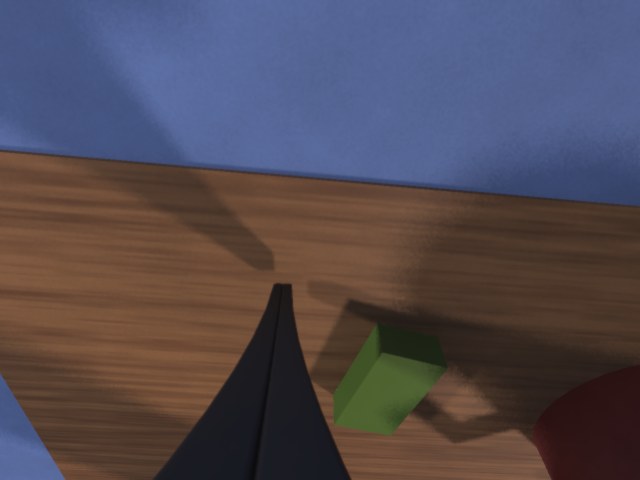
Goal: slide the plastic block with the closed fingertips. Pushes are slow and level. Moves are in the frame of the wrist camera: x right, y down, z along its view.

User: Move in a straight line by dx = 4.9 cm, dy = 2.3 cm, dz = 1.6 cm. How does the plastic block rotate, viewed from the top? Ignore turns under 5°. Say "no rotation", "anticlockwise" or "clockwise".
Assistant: clockwise

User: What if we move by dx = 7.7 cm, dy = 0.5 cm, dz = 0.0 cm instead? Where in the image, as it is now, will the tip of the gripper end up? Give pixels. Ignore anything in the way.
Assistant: (535, 308)

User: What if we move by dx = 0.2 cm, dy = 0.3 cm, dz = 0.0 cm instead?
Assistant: (290, 300)
